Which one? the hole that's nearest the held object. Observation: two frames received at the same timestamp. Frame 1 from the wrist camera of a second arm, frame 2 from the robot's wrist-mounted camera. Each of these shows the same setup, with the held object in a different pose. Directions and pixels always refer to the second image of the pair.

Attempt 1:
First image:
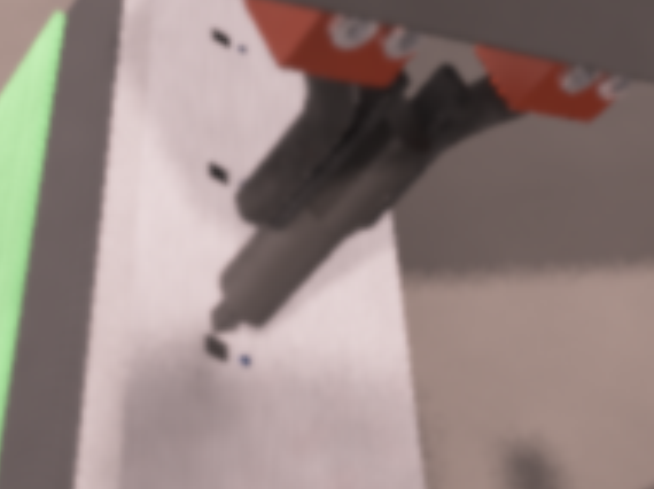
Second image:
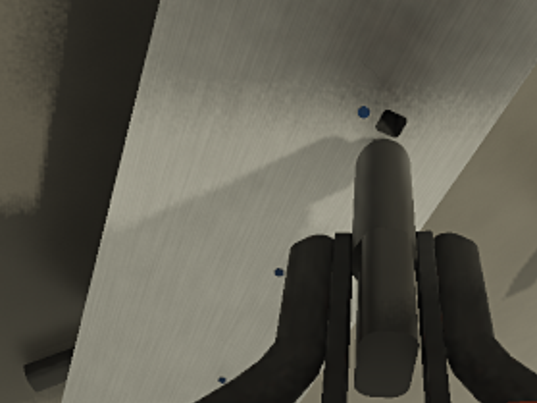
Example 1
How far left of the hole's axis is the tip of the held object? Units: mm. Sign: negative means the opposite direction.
1.3
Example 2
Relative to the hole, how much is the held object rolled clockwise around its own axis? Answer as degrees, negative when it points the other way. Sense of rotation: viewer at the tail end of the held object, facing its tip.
-20
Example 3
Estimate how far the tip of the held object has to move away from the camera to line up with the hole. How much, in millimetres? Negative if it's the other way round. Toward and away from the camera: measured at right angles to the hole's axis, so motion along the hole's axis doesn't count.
-3.6
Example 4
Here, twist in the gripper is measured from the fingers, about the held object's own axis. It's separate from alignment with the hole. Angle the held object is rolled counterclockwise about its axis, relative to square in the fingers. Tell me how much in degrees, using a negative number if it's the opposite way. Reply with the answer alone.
-7
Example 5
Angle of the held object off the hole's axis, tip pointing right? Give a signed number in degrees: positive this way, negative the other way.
-2
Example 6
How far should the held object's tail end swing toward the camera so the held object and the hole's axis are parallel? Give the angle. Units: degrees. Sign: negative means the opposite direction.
1
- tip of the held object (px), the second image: (382, 143)

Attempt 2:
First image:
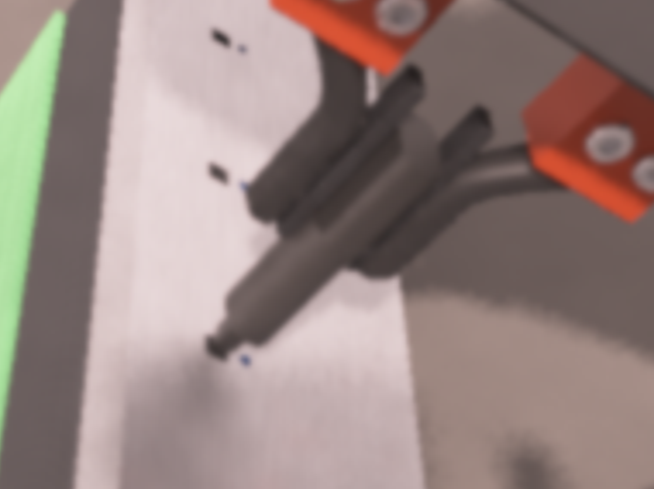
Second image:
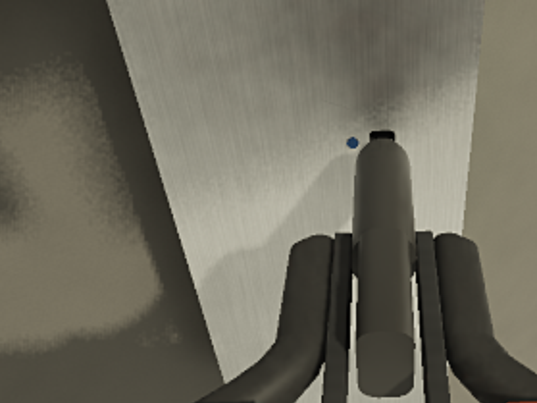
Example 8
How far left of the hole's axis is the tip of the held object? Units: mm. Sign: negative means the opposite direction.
0.0
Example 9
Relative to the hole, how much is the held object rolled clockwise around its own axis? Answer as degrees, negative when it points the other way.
0
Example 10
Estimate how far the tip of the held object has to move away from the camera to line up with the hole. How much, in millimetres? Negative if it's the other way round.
0.0
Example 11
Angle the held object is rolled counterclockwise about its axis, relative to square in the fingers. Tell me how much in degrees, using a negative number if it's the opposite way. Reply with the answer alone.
0
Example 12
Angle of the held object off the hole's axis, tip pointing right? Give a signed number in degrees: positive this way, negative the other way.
0
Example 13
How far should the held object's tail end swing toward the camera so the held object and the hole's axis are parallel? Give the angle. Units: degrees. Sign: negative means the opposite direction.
0
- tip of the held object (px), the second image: (382, 143)
